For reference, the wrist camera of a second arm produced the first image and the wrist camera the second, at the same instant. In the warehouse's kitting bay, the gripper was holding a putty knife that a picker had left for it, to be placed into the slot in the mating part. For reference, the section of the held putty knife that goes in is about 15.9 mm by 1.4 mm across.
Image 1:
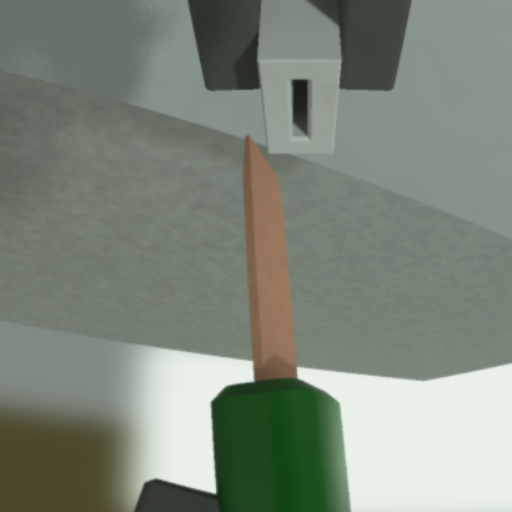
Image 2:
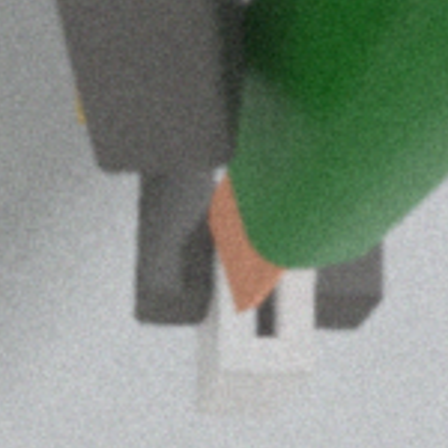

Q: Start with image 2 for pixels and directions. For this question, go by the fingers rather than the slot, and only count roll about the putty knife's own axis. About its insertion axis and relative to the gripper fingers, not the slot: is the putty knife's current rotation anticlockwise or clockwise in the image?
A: anticlockwise
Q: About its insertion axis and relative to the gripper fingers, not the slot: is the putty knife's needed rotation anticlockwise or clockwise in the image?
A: clockwise
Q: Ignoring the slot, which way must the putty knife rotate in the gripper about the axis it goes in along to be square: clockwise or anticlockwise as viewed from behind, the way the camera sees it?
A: clockwise
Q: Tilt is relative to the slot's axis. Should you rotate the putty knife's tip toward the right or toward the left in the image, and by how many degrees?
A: Toward the right, 5°
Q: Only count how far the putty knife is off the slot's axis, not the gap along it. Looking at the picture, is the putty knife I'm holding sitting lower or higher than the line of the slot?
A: lower
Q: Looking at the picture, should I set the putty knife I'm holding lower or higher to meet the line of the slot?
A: higher
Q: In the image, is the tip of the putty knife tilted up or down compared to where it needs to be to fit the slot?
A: down
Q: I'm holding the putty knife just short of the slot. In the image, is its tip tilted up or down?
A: Down
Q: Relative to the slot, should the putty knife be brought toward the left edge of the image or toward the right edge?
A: It should be brought toward the right edge.
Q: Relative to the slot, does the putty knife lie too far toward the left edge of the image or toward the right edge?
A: It lies too far toward the left edge.
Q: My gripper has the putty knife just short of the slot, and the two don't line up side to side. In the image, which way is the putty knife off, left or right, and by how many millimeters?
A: Left, 6.7 mm
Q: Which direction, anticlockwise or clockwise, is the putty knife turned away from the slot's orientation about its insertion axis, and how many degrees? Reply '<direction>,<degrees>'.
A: anticlockwise,17
